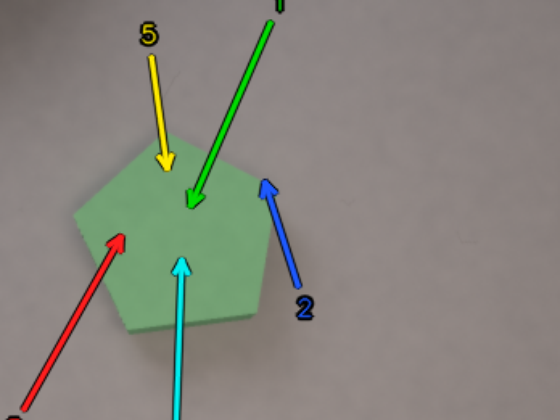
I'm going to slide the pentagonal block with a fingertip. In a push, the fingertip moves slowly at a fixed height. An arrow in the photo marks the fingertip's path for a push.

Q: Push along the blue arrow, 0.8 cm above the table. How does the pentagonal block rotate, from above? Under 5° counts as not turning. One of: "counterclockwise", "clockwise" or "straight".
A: counterclockwise
